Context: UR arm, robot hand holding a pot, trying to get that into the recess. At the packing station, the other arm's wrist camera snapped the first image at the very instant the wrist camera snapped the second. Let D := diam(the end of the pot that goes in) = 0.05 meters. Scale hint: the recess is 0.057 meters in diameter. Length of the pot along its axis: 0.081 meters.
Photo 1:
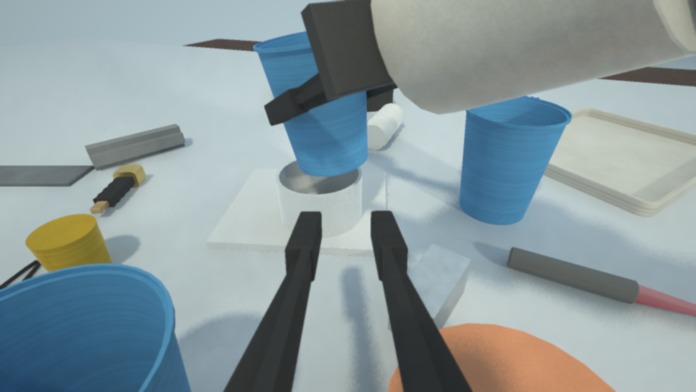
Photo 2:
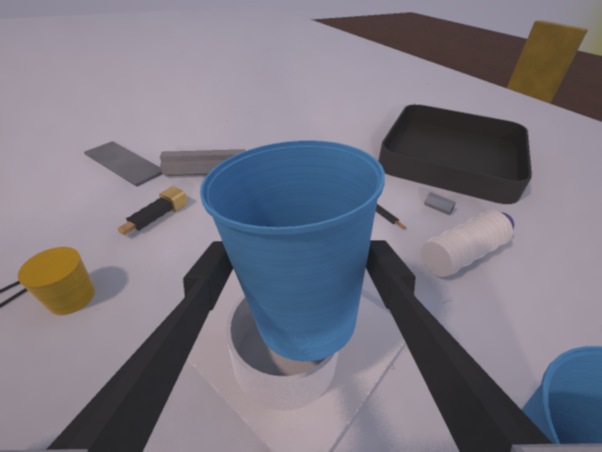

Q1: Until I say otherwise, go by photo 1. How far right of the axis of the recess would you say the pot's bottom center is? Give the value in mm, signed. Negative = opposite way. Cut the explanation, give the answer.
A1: +10.7

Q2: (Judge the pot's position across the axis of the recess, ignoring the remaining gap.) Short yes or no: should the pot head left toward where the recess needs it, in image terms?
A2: Yes

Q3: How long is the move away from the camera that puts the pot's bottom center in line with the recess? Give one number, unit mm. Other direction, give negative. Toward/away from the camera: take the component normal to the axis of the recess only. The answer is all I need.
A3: -4.9

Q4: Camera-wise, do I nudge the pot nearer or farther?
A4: nearer

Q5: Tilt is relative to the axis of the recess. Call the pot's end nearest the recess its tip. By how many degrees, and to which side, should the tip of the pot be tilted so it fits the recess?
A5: 8° to the left

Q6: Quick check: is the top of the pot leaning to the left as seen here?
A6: Yes.

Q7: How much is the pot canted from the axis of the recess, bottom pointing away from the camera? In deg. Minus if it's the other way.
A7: -1

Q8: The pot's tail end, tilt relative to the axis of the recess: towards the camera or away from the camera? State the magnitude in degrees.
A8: Away, 1 degree

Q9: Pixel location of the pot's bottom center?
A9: (333, 159)

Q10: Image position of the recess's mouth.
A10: (319, 173)

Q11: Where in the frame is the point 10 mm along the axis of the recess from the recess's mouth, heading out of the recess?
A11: (318, 160)

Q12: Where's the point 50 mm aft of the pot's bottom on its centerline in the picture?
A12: (319, 89)

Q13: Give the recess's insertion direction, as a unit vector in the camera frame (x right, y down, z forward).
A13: [0.01, 0.84, 0.54]

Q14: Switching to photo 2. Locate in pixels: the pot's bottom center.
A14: (306, 317)

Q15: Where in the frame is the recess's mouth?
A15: (284, 323)

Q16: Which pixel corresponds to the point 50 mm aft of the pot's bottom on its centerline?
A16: (298, 241)

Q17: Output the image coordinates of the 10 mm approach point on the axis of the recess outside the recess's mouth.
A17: (284, 312)

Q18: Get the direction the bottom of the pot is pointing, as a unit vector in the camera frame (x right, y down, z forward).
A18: [0.08, 0.81, 0.58]

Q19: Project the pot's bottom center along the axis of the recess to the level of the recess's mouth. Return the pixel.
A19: (306, 325)

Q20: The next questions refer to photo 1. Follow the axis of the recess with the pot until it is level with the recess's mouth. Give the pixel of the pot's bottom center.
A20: (333, 169)

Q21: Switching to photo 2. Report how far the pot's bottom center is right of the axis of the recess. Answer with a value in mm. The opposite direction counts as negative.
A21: +11.7

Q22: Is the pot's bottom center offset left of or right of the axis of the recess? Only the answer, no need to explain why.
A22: Right
